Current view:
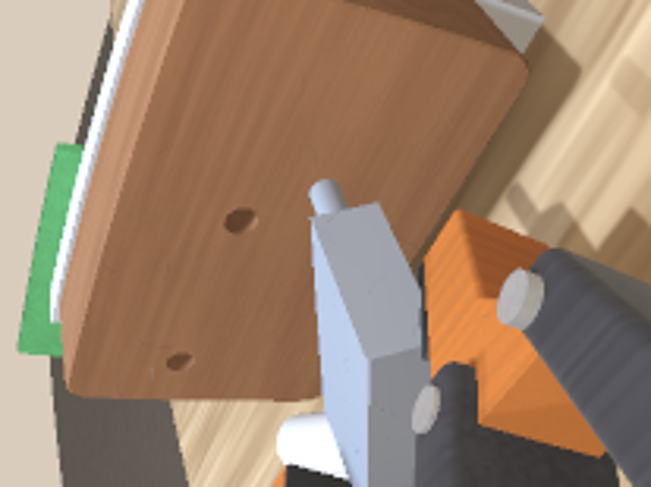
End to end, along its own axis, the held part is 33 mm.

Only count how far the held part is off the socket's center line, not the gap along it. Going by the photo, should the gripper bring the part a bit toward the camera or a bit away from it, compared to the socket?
A bit away from the camera, 8 mm.

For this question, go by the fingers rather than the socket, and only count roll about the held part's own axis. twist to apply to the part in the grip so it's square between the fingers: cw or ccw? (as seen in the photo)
cw

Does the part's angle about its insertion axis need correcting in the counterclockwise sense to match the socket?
No.

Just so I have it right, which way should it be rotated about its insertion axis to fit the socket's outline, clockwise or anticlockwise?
Clockwise

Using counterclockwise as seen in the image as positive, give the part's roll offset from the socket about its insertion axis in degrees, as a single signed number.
26

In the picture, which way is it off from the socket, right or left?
right

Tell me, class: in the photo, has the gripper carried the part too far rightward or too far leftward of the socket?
It has carried it too far rightward.

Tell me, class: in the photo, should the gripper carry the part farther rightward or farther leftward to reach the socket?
It should carry it farther leftward.
